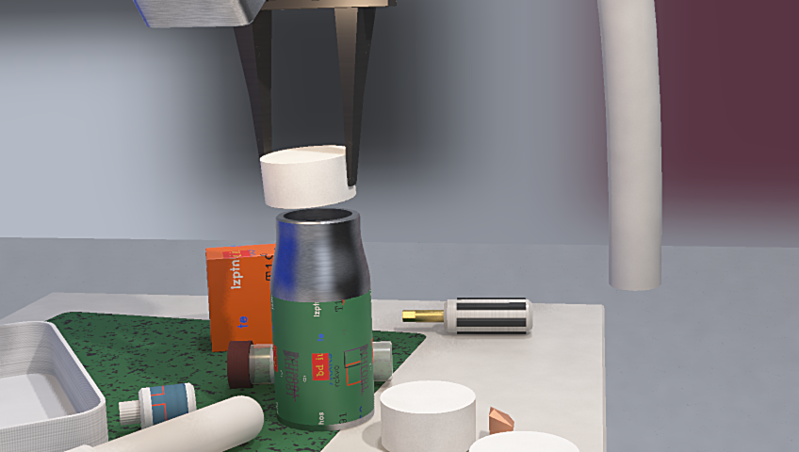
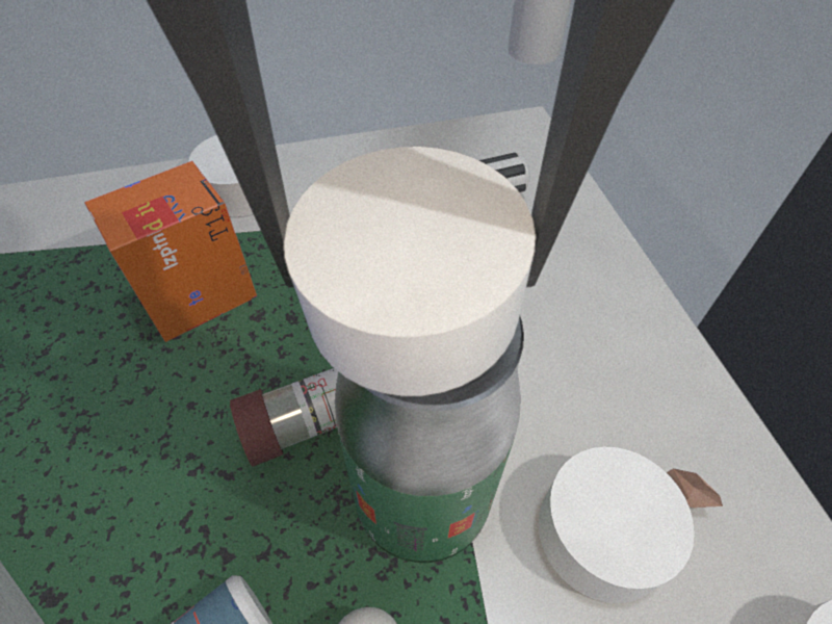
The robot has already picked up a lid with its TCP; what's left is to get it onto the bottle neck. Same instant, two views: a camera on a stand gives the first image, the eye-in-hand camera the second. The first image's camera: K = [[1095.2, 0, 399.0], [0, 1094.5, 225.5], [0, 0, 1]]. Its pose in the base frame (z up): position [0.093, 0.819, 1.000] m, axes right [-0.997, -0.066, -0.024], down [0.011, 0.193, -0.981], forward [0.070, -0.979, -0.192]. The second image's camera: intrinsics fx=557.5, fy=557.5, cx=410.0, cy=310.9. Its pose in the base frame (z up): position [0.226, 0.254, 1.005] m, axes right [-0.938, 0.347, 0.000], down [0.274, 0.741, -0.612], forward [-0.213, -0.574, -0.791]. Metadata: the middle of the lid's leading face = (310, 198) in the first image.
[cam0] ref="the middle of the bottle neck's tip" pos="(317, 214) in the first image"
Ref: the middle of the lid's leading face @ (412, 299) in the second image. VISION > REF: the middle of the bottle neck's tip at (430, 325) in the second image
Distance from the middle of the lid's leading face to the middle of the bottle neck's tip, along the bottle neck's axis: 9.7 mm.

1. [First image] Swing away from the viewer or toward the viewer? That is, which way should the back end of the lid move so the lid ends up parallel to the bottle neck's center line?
away
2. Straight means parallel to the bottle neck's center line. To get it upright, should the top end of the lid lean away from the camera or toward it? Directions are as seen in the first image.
away
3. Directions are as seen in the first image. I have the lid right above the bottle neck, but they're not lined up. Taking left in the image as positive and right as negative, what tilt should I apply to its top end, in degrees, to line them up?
-4°
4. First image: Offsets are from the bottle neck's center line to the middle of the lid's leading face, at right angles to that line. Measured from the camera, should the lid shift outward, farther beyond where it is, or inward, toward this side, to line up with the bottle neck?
Inward
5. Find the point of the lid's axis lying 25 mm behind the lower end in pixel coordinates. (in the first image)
(306, 157)
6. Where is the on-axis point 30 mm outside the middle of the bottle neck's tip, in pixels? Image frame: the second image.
(434, 248)
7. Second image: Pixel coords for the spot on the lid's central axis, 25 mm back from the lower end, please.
(409, 236)
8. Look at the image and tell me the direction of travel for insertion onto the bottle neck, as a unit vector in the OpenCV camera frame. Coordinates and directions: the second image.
[0.00, 0.61, 0.79]
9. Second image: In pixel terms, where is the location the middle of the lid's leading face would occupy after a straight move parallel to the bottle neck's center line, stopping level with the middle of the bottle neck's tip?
(412, 321)
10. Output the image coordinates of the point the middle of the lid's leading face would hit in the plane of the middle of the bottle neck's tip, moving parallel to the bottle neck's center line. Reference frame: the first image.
(311, 213)
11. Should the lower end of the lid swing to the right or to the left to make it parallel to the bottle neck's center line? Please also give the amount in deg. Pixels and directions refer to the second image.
left, 2°
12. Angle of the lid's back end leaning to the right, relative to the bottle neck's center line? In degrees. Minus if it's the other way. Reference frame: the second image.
-2
